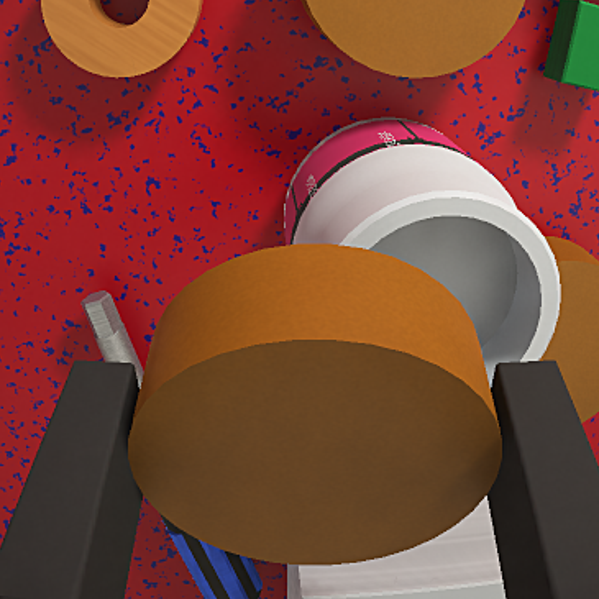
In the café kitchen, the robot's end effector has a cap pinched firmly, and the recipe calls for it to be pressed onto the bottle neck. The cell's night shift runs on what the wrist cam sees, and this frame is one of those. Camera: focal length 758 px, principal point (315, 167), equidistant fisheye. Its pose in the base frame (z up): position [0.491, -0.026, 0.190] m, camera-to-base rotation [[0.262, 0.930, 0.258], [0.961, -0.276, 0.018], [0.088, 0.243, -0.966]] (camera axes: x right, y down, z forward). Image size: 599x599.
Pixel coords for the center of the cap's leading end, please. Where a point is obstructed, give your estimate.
(315, 376)
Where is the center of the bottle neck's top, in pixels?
(441, 317)
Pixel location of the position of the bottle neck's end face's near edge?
(404, 206)
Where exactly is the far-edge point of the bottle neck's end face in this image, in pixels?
(472, 412)
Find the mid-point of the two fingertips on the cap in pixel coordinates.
(315, 412)
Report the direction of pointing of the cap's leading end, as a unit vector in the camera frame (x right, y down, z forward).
[0.00, -0.50, 0.87]
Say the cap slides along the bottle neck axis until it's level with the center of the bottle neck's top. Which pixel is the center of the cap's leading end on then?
(306, 329)
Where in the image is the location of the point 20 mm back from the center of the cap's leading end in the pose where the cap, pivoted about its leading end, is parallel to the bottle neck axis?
(327, 445)
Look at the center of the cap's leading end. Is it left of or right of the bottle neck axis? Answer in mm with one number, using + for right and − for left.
-24.5
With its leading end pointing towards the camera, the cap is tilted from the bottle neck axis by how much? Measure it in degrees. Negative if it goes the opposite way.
13
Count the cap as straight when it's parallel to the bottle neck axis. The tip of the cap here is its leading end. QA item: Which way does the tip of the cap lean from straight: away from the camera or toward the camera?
The tip leans 13° toward the camera.
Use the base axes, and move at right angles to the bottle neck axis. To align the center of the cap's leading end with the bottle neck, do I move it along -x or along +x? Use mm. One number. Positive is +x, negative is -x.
5.6
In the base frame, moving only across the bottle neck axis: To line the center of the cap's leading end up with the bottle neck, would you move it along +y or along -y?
+y
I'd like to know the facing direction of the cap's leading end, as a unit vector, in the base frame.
[-0.24, 0.15, -0.96]
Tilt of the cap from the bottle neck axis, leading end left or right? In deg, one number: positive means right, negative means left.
10
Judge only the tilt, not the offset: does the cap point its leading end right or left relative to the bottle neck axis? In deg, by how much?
right, 10°
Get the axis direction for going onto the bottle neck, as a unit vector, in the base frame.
[0.00, 0.00, -1.00]
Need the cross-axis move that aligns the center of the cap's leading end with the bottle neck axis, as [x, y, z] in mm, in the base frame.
[5.6, 25.0, 0.0]
